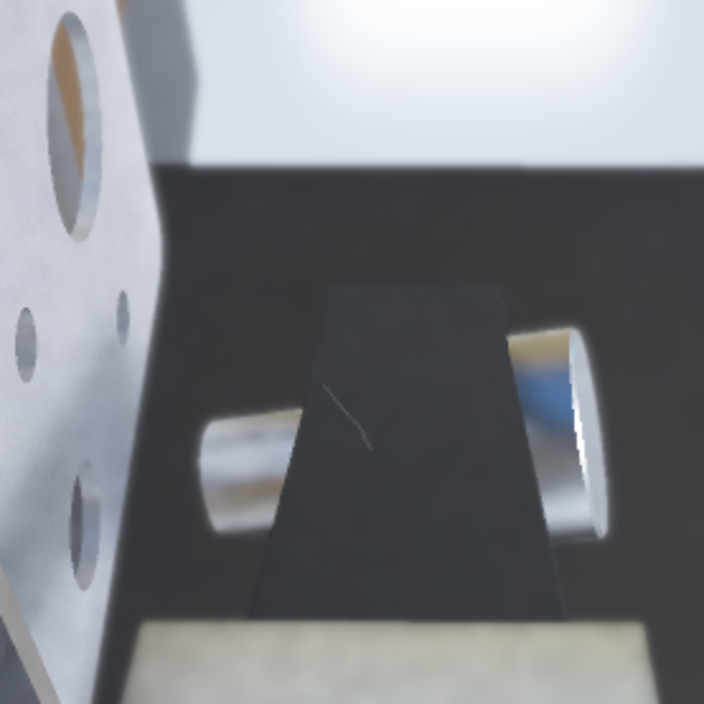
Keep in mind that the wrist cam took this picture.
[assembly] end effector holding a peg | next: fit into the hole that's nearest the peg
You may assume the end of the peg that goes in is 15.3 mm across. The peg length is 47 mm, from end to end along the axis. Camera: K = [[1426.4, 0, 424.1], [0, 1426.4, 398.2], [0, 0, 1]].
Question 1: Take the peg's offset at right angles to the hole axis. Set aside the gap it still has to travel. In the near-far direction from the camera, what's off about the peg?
It's too far from the camera.

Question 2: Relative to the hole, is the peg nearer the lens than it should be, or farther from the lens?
Farther

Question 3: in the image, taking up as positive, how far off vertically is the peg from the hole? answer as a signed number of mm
+5.7 mm

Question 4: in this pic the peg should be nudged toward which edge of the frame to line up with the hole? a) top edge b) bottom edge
b

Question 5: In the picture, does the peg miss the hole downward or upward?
It misses upward in the picture.

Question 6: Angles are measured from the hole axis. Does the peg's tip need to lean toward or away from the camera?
It needs to lean toward the camera.

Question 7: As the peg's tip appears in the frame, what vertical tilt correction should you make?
Tip tilted up

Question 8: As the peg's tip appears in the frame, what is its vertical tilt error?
Tip tilted down

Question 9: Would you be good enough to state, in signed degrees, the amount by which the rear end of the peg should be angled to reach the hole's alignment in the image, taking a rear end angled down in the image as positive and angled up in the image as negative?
+7°
